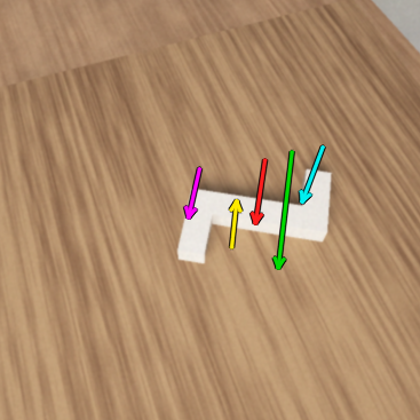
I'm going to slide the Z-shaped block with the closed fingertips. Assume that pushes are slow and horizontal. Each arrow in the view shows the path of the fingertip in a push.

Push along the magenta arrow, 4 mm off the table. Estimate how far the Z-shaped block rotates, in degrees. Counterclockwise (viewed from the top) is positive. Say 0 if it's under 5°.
24
